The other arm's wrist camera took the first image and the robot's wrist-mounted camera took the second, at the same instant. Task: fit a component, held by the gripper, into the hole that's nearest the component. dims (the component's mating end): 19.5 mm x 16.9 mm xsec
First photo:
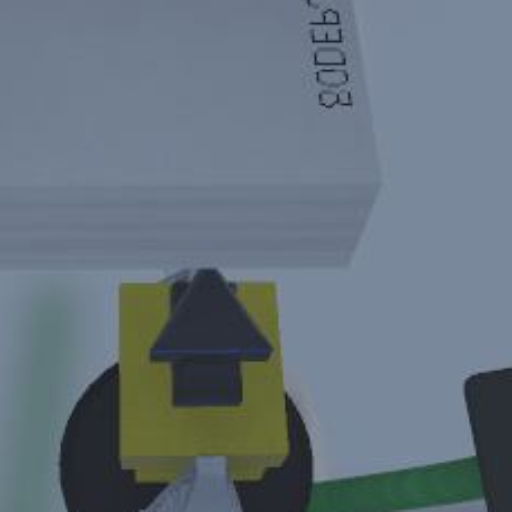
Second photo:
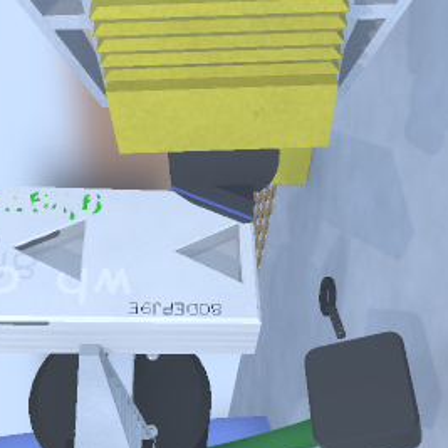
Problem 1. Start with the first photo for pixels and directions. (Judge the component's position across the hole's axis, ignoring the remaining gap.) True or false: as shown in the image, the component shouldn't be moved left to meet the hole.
False

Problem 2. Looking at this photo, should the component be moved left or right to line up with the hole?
It should be moved left.

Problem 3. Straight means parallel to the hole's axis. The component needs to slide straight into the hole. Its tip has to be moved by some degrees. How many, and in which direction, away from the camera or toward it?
5 degrees, away from the camera.

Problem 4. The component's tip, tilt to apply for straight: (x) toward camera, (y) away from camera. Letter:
y

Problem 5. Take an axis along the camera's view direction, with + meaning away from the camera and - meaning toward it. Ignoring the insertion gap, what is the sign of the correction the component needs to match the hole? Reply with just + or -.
-

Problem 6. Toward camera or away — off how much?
0.9 mm away from the camera.
